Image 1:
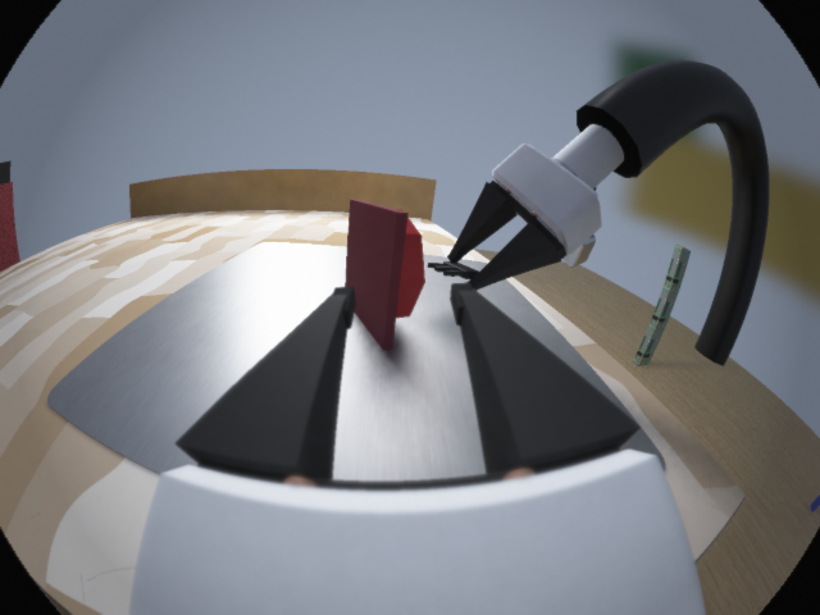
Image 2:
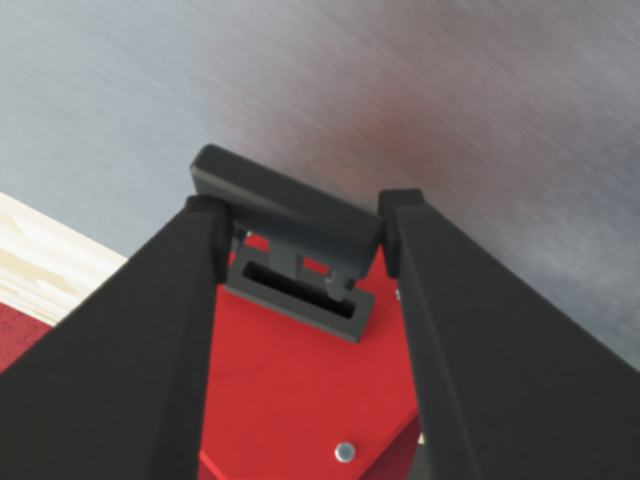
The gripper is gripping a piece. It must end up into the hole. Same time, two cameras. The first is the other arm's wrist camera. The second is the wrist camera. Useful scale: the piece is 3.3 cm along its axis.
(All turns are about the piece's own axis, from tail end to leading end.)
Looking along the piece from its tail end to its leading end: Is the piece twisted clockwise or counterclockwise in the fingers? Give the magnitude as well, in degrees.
Clockwise, 27°
